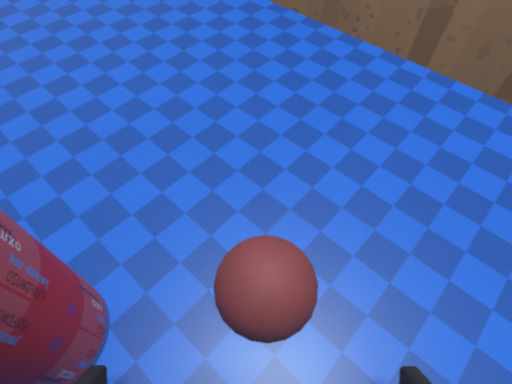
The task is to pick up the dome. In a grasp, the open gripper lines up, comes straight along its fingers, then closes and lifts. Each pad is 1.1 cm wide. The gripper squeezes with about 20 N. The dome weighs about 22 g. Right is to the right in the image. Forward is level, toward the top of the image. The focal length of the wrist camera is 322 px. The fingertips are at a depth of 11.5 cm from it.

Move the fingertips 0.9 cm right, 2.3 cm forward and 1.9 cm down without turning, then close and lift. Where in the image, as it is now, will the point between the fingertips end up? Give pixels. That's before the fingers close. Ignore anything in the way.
(273, 323)

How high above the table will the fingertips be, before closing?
1.0 cm

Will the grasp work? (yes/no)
no

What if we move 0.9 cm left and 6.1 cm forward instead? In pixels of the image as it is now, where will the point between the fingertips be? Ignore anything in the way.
(234, 226)
